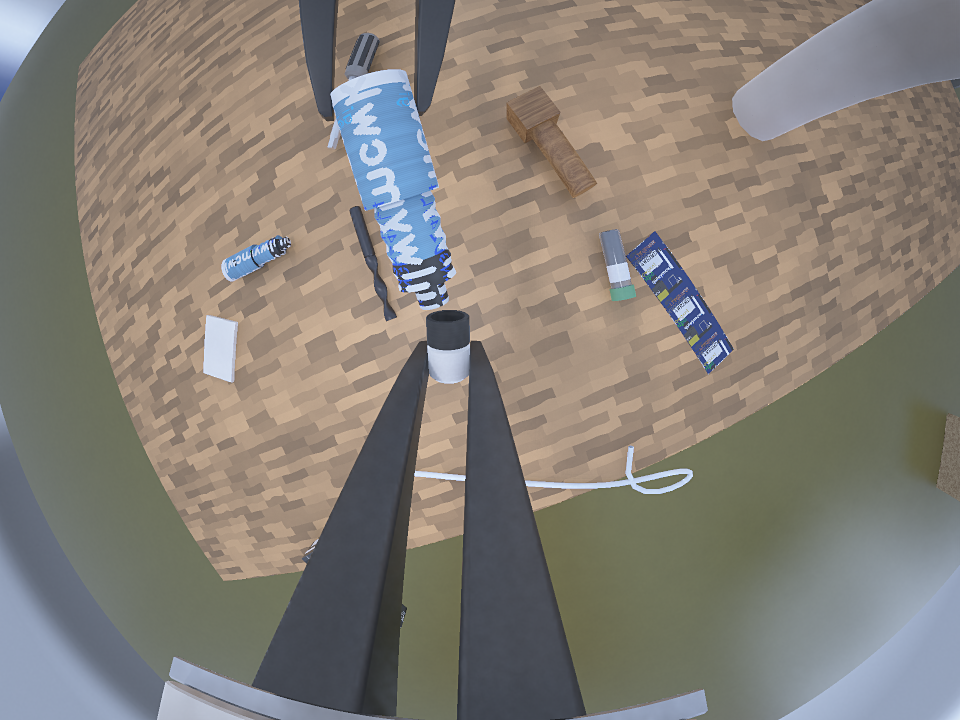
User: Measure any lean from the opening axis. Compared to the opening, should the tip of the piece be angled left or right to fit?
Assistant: Left.
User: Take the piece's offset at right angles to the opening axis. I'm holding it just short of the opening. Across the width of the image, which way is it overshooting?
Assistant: To the left.
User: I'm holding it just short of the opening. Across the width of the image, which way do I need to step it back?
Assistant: To the right.
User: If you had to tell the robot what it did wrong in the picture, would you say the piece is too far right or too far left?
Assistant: I'd say it's too far left.
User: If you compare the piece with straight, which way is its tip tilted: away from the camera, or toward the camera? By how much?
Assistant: Away from the camera, 2.7 degrees
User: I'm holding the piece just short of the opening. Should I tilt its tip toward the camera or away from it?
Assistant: Toward the camera.
